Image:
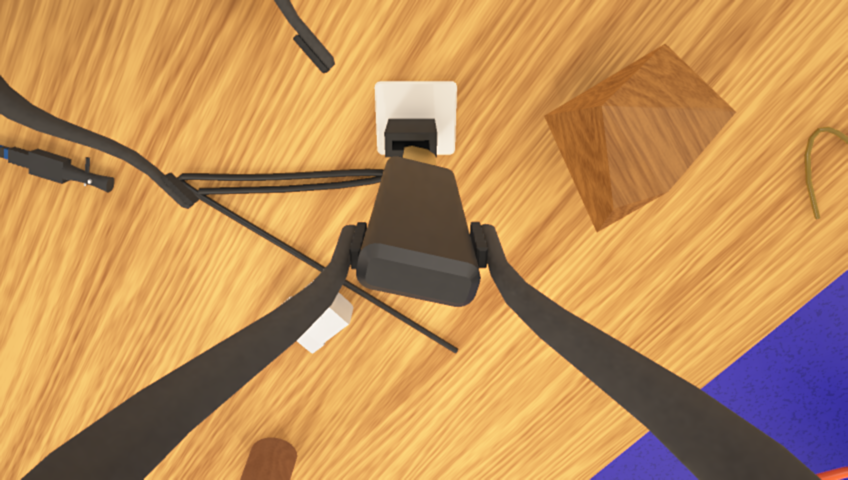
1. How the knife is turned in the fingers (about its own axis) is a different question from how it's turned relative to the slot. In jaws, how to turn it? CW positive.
-14°

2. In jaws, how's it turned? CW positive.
+14°

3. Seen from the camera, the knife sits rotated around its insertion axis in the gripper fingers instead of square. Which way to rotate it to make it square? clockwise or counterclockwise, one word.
counterclockwise

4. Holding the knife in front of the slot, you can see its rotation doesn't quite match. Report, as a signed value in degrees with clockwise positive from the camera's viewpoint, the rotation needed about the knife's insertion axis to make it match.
-14 degrees

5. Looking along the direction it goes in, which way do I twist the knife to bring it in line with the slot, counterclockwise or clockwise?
Twist it 14° counterclockwise.

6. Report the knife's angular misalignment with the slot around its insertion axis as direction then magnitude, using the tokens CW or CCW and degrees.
CW 14

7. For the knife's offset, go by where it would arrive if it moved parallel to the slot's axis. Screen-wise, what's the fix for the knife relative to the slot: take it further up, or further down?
Take it further up on the screen.

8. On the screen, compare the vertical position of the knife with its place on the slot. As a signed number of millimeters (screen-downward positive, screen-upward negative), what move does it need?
-1.0 mm

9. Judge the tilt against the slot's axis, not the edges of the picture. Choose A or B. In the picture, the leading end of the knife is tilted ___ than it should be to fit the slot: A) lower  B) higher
A

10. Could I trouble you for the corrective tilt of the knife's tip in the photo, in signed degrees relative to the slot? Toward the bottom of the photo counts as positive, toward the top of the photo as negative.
-2°

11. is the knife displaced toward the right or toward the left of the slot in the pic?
toward the right
